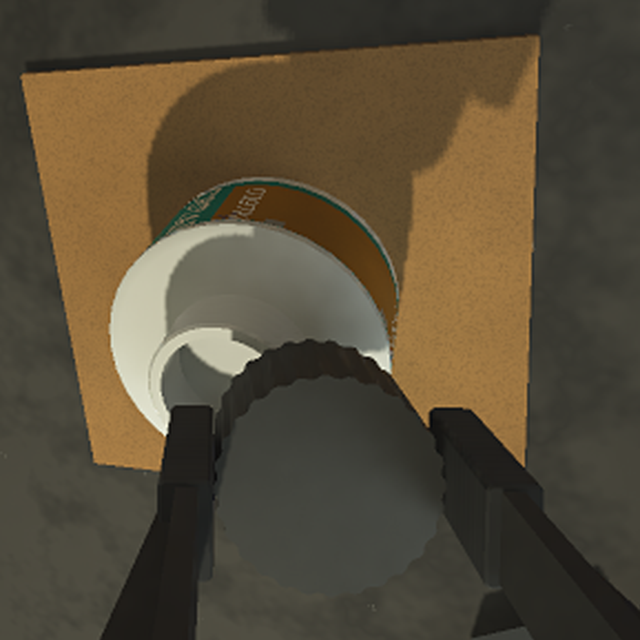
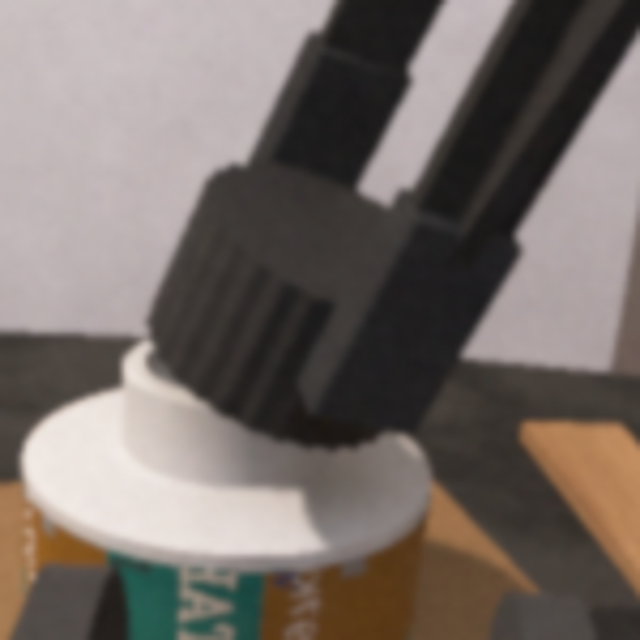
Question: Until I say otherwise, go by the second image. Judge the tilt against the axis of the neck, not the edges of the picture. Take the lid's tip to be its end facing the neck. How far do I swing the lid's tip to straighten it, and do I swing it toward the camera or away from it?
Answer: 11°, toward the camera
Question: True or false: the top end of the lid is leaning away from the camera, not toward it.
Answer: False
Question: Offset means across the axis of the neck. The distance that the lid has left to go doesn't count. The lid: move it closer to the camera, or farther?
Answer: Farther
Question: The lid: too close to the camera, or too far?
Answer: Too close
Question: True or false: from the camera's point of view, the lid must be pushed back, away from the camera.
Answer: True
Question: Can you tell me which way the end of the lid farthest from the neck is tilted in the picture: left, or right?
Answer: Right
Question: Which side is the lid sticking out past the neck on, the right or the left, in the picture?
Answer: right
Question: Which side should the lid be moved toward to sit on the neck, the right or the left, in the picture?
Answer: left
